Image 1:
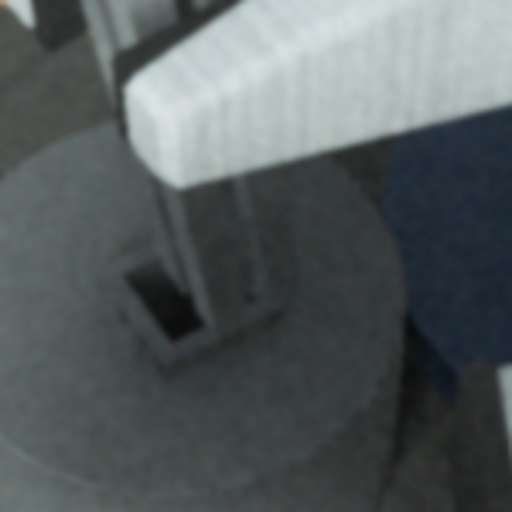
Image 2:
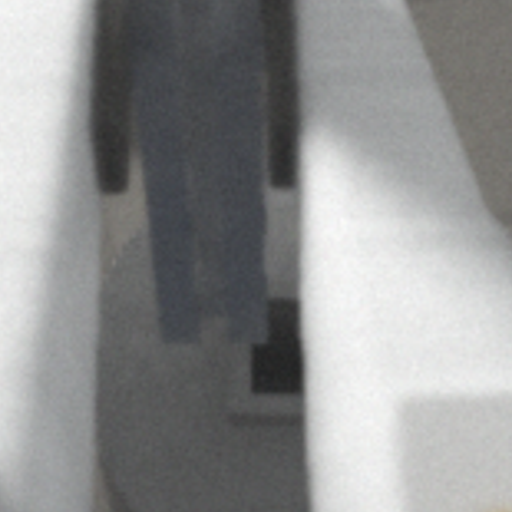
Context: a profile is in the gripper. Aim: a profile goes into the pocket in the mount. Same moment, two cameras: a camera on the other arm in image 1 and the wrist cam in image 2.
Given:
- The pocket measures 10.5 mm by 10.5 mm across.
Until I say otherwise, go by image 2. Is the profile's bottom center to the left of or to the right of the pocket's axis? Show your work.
Bottom at [216, 298], pocket at [303, 345]
Gap along the axis ≈ 11.5 mm
Pushed straight in, it lands at [218, 348]
Its miss has a component of 84.7 px to the left
Scale that way ≈ 9.75 px/mm
Offset = 84.7 / 9.75 = 8.7 mm
So: left
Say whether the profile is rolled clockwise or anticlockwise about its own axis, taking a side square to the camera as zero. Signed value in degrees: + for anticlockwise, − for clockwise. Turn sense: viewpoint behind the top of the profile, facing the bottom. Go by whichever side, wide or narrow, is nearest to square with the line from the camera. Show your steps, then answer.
Across its bottom, its midline runs from [164, 298] to [268, 297]
Square to the camera, that would run from [164, 302] to [268, 293]
So it's rolled about 5° clockwise
So: -5
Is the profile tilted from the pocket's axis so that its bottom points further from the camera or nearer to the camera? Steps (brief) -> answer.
If it were straight, the profile would be seen about 26° from end-on
It's seen about 34° from end-on
Its top leans 34 - 26 = 8° further from the camera, so its bottom points nearer to the camera
So: nearer
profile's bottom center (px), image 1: [233, 276]
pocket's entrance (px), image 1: [189, 286]
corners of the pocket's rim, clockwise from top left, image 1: [121, 274], [206, 231], [258, 299], [171, 344]
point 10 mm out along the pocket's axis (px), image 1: [184, 228]
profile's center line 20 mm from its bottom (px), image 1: [205, 161]
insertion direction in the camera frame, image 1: [0.02, 0.50, 0.87]
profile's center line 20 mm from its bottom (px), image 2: [208, 166]
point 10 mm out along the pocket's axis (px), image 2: [305, 301]
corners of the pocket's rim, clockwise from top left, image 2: [253, 297], [353, 299], [354, 395], [250, 394]
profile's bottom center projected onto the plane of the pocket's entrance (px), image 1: [236, 342]
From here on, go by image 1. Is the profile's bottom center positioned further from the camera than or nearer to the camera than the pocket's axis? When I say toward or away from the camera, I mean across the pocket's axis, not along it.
nearer
